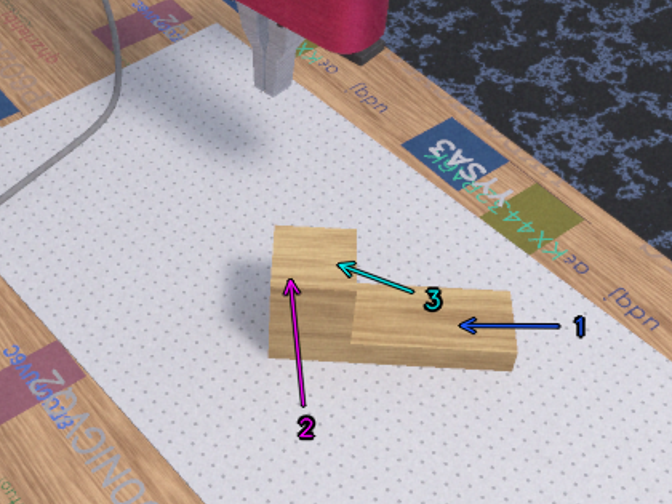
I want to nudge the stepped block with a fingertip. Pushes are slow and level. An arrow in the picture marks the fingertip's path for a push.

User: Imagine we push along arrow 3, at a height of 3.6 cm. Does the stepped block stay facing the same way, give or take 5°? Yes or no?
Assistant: No
